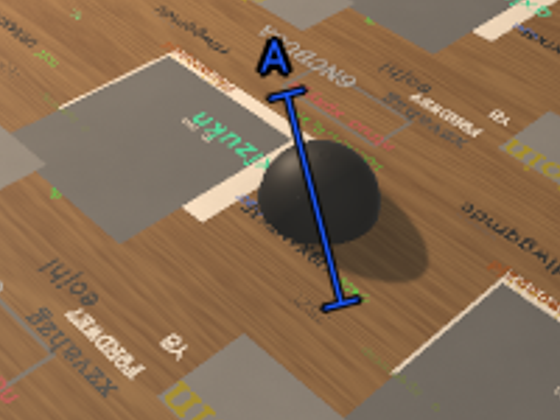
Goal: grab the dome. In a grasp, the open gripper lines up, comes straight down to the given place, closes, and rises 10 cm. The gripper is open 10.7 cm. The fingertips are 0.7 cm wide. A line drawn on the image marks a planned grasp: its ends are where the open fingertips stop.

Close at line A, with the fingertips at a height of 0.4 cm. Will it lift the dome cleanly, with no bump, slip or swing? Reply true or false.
true
